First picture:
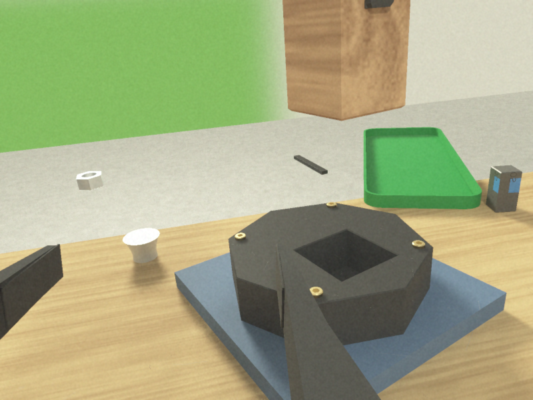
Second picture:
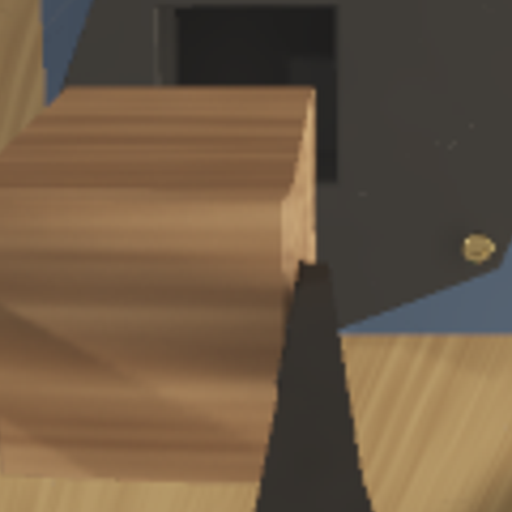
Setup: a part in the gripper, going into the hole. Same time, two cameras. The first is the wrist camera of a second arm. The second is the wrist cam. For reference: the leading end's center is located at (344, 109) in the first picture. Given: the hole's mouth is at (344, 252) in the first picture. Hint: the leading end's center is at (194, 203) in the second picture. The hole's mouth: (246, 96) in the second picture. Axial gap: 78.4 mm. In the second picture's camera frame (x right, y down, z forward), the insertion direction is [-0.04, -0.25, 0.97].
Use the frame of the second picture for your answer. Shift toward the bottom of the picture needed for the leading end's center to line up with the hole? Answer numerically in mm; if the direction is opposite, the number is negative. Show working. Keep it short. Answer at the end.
Leading end at (194, 203), hole at (246, 96)
Gap along the axis ≈ 78.4 mm
Pushed straight in, it lands at (245, 96)
Its miss has a component of 0.1 px toward the top of the picture
Scale that way ≈ 4.39 px/mm
Offset = 0.1 / 4.39 = 0.0 mm
=> 0.0
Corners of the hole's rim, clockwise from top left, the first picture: (294, 249), (347, 229), (398, 254), (341, 280)
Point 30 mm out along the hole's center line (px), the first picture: (344, 202)
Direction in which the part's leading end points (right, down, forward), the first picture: [0.07, 0.93, 0.37]
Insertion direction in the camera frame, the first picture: [0.07, 0.92, 0.38]
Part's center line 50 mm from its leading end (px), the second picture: (140, 328)
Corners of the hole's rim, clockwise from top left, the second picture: (156, 8), (335, 7), (336, 182), (162, 181)
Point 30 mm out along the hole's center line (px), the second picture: (230, 129)
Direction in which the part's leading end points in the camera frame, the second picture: [-0.04, -0.25, 0.97]
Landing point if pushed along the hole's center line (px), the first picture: (345, 252)
